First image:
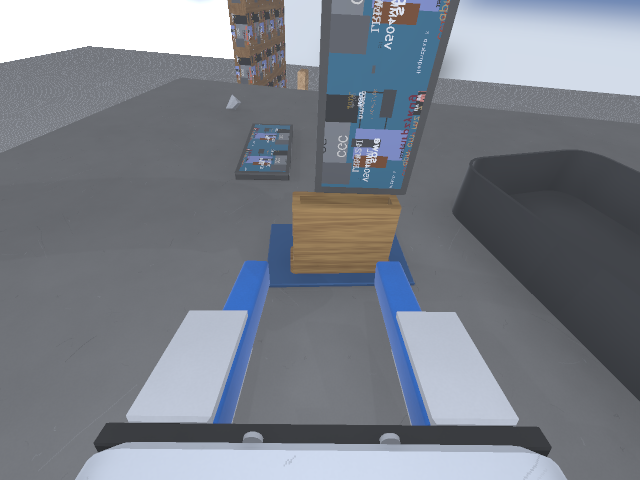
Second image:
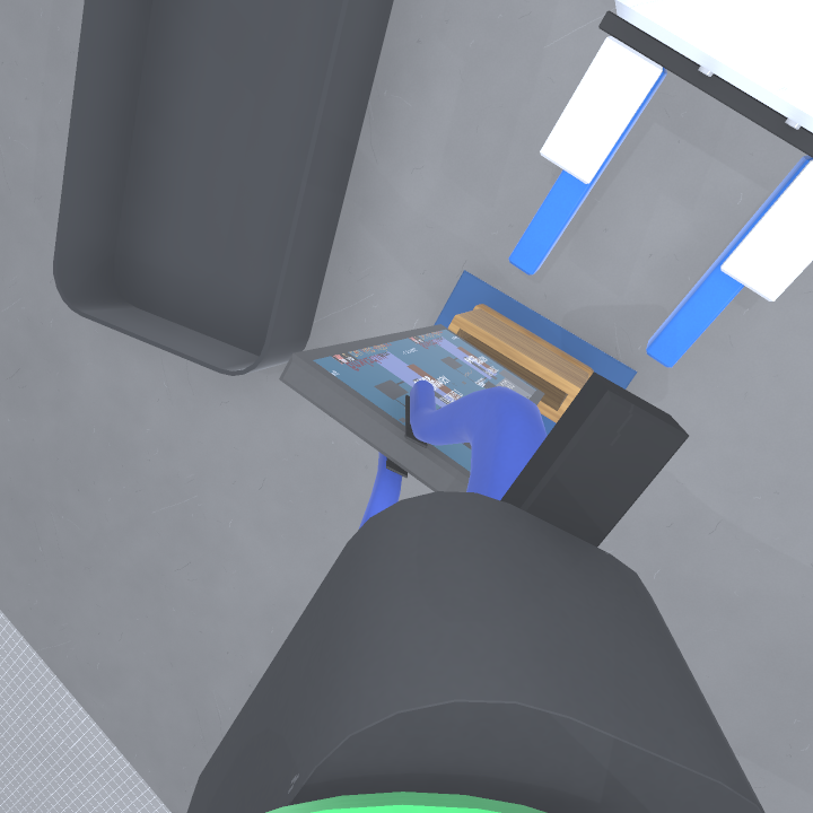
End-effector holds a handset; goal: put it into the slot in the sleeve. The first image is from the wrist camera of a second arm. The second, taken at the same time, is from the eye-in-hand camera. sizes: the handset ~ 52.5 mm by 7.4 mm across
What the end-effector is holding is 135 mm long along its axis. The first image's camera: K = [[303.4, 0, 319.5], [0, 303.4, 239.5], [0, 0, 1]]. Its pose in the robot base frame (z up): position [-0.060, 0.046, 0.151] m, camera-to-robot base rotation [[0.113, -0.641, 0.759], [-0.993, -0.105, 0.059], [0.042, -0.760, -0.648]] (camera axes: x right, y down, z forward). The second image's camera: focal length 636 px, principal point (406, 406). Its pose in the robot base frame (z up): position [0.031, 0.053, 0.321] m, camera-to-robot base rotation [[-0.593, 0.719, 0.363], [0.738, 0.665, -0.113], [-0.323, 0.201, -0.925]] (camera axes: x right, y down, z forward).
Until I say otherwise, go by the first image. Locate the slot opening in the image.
(345, 199)
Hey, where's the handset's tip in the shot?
(359, 191)
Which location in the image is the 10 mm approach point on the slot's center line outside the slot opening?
(347, 185)
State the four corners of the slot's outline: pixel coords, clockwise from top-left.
(300, 195), (389, 196), (392, 204), (300, 203)
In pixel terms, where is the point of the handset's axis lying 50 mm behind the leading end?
(373, 102)
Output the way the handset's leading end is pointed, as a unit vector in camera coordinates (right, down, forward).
[-0.05, 0.74, 0.67]
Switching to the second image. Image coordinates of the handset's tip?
(487, 365)
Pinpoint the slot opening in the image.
(507, 369)
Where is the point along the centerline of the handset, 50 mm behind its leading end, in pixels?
(461, 381)
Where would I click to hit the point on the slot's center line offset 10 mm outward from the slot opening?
(503, 372)
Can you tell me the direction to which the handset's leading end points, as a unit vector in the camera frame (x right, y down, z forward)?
[0.31, -0.17, 0.94]
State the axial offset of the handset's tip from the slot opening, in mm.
4.6 mm
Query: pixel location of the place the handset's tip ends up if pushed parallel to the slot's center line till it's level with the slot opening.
(490, 363)
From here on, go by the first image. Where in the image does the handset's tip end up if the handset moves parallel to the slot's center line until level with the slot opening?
(358, 198)
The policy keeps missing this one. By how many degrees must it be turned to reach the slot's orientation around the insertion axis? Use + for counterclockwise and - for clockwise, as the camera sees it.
2°
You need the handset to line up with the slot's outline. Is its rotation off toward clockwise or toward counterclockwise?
It's off toward clockwise.
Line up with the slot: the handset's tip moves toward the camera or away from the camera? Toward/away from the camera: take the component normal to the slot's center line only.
Toward
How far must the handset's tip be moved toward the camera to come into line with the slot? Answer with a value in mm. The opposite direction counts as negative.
3.6
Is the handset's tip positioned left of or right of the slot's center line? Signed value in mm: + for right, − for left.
7.1
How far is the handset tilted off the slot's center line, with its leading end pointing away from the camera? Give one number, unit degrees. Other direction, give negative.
2
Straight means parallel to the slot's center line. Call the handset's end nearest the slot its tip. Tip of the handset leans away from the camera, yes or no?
Yes
